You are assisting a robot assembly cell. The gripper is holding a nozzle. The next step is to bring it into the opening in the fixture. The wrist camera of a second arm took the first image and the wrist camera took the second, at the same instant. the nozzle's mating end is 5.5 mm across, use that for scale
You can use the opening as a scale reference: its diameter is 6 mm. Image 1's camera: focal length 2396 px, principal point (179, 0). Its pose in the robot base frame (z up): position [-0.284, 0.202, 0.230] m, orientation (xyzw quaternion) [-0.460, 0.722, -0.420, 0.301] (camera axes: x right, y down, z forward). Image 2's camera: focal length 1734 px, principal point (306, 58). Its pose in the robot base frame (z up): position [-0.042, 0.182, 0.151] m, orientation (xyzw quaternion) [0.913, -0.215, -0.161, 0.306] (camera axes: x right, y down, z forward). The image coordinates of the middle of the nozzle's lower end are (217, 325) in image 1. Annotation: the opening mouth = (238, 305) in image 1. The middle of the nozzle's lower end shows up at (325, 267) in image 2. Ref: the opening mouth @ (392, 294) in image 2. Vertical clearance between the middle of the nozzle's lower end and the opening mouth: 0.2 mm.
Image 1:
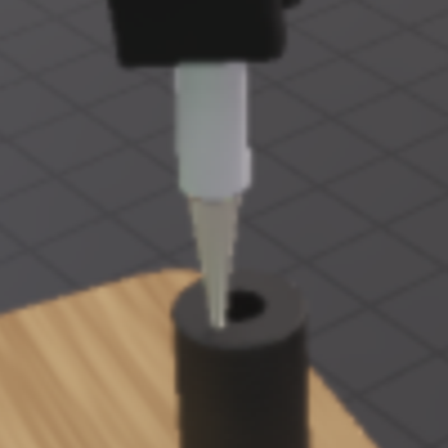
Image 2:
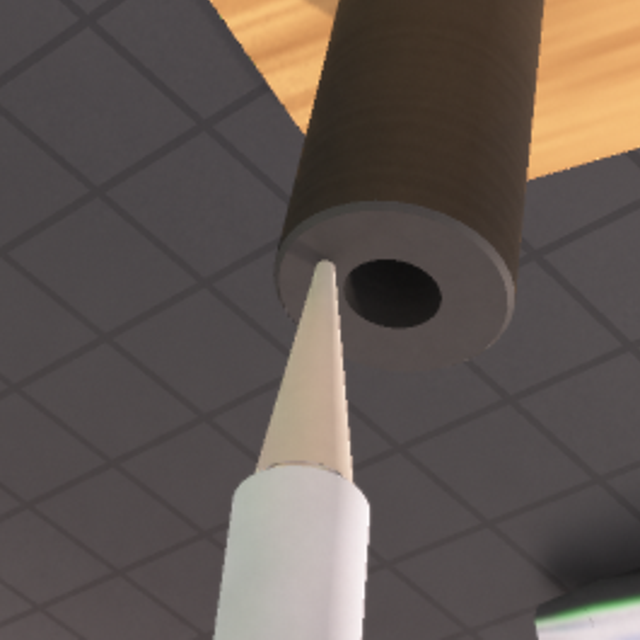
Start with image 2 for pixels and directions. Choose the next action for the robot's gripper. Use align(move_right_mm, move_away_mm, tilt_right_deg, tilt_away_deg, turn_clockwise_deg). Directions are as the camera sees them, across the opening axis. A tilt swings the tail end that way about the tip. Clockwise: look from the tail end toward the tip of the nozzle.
align(4.3, 1.4, -5, 0, 0)
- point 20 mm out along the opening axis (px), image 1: (231, 148)
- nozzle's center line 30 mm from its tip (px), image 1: (210, 72)
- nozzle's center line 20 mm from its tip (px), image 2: (296, 553)
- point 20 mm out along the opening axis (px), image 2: (343, 577)
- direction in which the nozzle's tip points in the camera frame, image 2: [0.08, -0.64, 0.76]
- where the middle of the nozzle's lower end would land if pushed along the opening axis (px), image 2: (326, 264)
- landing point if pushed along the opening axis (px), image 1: (217, 327)
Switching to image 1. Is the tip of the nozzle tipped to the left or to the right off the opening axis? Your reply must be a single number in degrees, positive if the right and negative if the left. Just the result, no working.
-1
